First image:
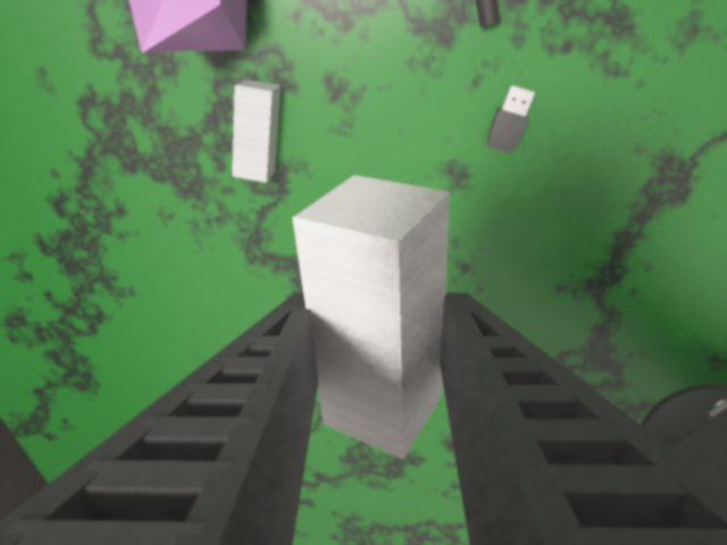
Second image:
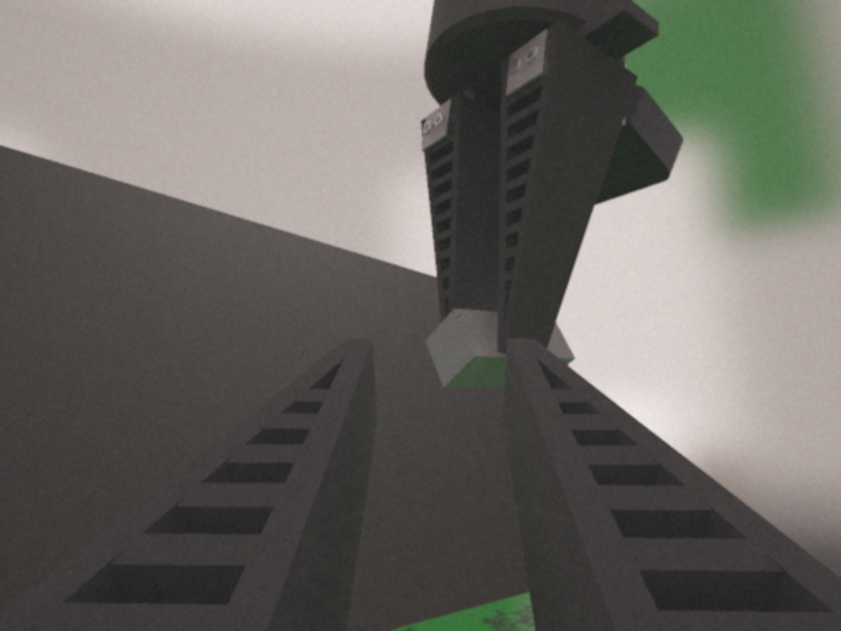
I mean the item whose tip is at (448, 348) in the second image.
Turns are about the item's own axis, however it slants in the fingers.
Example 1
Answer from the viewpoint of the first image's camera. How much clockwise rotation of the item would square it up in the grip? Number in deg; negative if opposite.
-28.9
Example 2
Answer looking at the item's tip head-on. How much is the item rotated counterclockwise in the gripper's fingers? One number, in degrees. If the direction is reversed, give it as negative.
28.9
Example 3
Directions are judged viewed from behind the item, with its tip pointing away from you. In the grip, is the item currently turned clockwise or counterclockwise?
clockwise
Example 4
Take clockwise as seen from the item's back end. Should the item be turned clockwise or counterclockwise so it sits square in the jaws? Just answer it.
counterclockwise
